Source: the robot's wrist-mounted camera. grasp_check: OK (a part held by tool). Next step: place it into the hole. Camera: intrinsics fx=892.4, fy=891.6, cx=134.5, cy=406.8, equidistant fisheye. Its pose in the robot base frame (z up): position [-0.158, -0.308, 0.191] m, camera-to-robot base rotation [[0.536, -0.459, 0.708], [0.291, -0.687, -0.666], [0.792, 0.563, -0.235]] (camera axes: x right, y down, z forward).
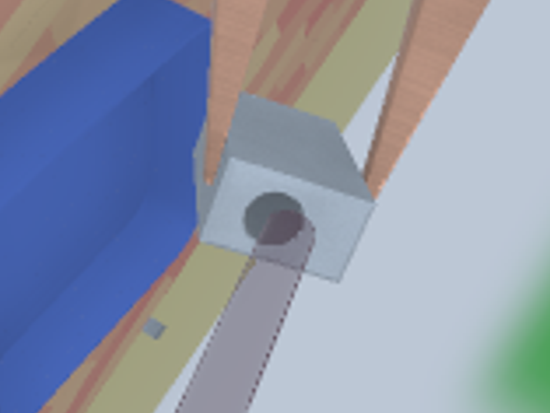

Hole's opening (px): (273, 220)
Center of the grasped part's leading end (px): (291, 230)
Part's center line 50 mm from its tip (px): (231, 366)
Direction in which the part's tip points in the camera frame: [0.36, -0.69, 0.63]
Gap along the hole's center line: 5.4 mm
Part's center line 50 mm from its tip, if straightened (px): (320, 343)
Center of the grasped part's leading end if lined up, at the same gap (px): (276, 230)
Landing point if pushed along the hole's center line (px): (288, 220)
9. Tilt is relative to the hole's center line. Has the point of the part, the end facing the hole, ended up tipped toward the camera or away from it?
Toward the camera
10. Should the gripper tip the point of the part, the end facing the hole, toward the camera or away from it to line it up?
Away from it
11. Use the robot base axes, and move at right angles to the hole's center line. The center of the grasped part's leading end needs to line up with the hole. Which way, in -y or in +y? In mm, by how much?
-y, 1.2 mm
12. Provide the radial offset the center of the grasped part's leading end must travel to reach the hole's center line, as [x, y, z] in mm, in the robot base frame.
[-1.9, -1.2, -2.9]
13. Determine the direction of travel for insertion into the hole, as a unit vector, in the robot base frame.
[0.86, -0.10, -0.50]
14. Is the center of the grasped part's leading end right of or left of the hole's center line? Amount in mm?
Right, 3.6 mm
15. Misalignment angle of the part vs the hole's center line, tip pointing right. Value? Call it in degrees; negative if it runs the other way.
21
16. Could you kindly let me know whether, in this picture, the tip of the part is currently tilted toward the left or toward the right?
The tip is tilted toward the right.
